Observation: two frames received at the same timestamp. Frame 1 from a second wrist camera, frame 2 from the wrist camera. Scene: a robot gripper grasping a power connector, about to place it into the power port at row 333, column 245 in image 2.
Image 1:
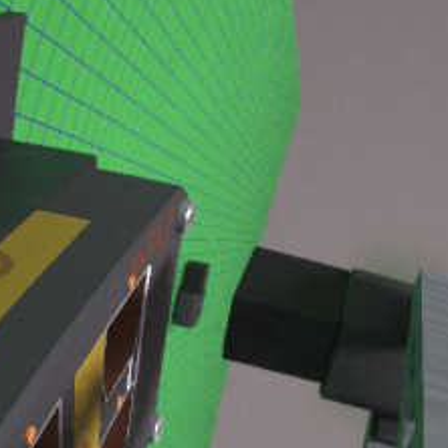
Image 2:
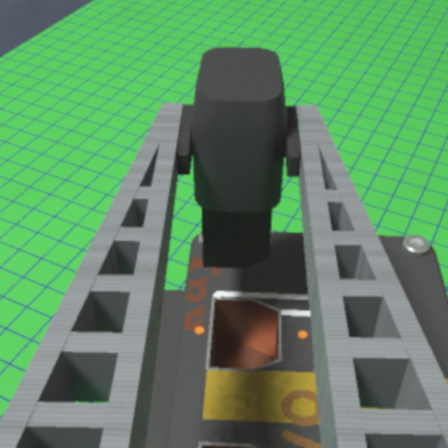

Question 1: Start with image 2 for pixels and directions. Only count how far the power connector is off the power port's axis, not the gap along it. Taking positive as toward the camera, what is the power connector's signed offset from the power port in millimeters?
-14 mm

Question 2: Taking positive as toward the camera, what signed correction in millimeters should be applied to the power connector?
+14 mm

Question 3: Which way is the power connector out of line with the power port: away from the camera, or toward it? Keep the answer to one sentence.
It is out of line away from the camera.

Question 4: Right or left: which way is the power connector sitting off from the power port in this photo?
left
